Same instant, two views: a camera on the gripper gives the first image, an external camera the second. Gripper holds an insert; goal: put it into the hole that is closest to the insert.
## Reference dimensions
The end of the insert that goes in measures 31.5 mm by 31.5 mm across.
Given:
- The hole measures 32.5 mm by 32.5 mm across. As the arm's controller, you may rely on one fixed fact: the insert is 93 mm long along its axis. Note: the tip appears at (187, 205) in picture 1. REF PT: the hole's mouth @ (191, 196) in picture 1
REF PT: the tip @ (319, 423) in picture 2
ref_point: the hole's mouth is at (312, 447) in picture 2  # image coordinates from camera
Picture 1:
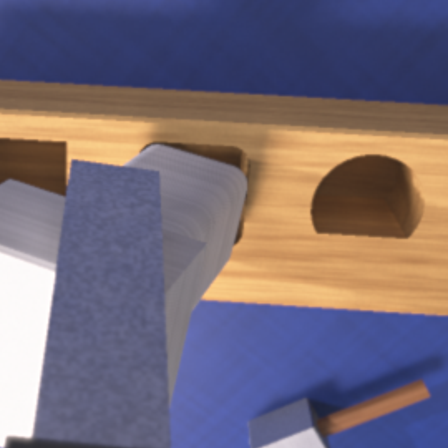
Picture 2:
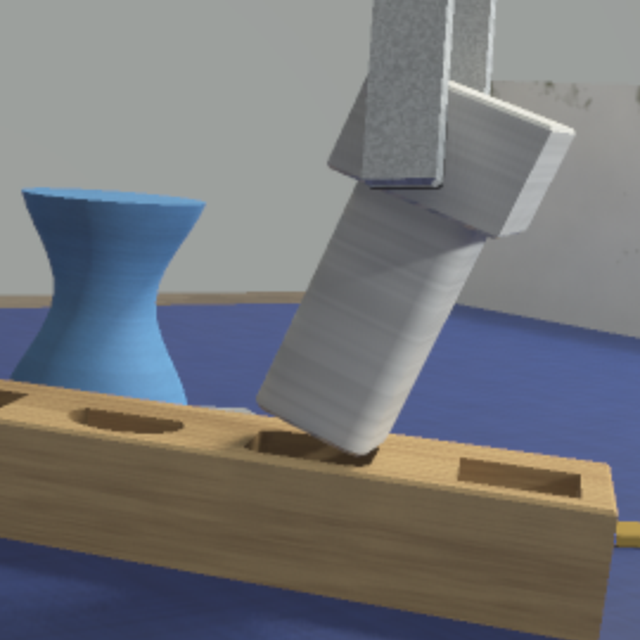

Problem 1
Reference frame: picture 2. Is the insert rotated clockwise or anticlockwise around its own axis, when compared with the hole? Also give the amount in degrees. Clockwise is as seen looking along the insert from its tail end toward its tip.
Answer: clockwise, 7.3°
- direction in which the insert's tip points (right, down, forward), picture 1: [0.36, -0.37, 0.86]
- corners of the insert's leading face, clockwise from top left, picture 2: (253, 405), (285, 391), (382, 440), (355, 458)
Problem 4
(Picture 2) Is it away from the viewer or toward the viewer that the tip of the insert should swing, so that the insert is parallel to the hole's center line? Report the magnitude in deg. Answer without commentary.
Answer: toward, 4.1°
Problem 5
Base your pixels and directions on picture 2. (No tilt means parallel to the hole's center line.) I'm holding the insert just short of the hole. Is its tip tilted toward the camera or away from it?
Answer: Away from the camera.
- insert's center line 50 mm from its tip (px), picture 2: (402, 252)
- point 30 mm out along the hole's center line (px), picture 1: (190, 240)
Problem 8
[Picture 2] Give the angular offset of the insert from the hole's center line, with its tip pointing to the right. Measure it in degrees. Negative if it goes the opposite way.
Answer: -18.0
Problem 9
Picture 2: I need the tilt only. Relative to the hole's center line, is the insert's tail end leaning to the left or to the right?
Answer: right
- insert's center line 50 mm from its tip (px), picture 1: (118, 274)
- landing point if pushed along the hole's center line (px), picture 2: (316, 447)
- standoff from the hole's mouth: 7 mm
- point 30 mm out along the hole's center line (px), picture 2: (325, 336)
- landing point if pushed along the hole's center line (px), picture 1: (187, 196)
